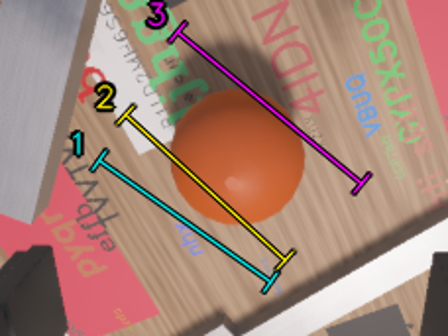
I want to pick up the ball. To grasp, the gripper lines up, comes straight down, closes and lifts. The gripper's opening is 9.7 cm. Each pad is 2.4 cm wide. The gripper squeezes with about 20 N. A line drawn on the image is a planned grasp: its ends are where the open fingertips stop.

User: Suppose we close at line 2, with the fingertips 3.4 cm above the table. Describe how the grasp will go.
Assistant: It's held firmly, and lifts cleanly.
